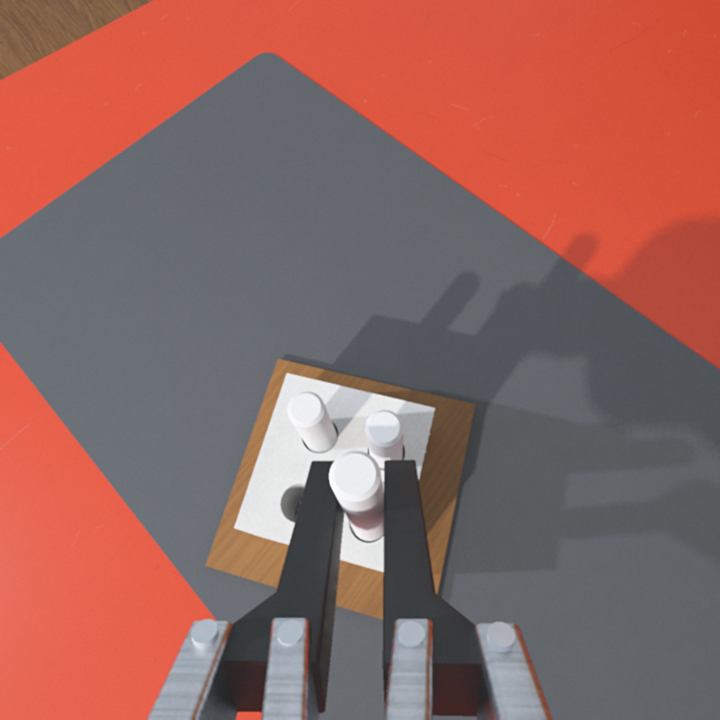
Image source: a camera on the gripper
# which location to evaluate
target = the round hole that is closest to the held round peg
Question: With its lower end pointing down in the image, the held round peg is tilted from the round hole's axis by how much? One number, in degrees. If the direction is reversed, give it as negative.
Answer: +4
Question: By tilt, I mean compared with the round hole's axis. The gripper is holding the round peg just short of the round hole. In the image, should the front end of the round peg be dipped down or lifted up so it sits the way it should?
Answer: up
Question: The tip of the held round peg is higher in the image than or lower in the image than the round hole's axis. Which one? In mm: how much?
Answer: lower, 1.0 mm
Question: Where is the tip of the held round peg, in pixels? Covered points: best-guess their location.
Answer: [370, 522]
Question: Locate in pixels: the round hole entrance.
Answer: [368, 521]
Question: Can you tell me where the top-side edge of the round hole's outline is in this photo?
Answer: [368, 501]
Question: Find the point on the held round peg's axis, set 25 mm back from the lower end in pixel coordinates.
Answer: [364, 506]
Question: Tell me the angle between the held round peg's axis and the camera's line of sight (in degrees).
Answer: 10 deg
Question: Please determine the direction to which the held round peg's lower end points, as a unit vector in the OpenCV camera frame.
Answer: [0.07, 0.44, 0.89]
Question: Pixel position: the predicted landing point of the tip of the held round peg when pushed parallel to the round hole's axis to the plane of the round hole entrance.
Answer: [371, 525]
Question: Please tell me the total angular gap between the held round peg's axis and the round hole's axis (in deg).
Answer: 4 deg
